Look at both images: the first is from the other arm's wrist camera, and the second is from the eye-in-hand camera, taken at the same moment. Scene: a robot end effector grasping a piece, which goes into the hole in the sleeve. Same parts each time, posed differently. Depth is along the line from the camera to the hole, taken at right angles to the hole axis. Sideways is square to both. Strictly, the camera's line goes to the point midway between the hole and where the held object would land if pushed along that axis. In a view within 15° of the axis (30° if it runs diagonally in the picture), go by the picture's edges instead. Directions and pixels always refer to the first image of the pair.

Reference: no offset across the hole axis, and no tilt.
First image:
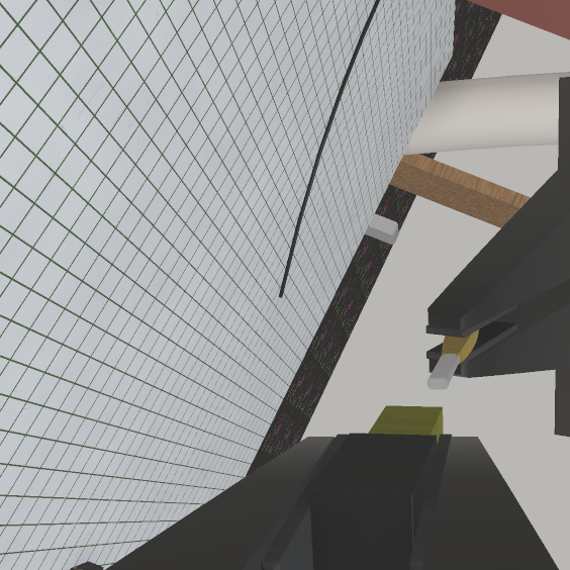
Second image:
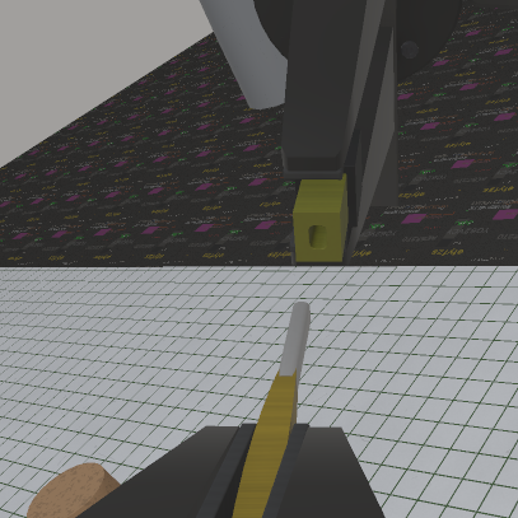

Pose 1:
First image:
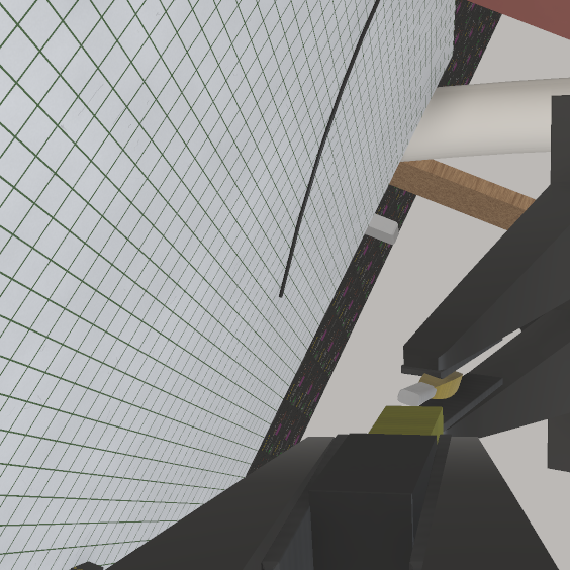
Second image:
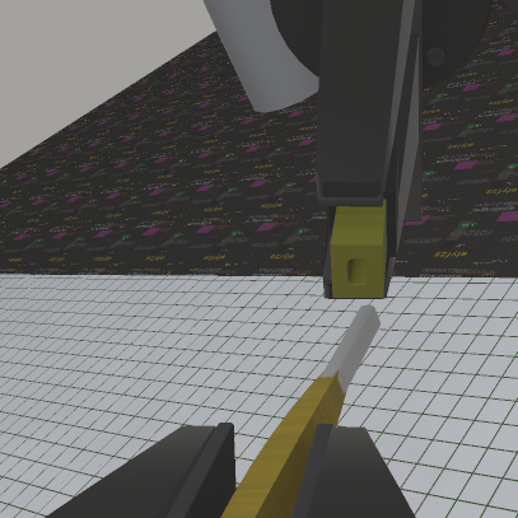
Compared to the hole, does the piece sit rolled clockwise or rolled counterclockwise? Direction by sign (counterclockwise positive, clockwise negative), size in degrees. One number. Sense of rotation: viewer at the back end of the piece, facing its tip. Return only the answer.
+17
